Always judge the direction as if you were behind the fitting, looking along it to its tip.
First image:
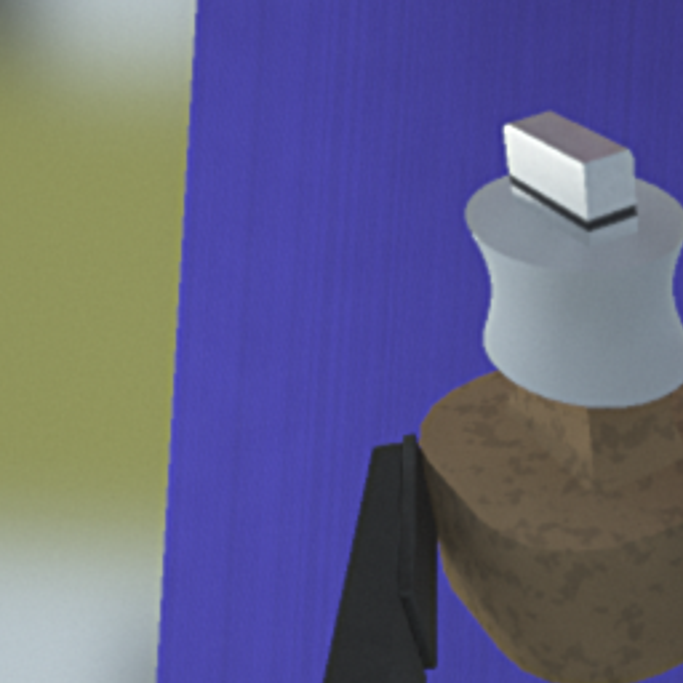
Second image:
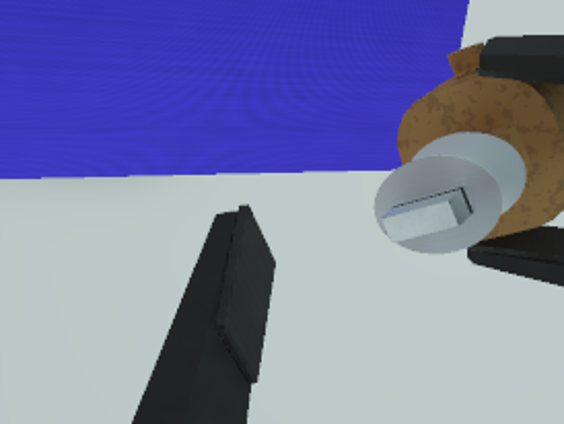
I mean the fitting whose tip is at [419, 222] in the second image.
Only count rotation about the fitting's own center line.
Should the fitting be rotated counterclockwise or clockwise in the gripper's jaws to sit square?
Counterclockwise
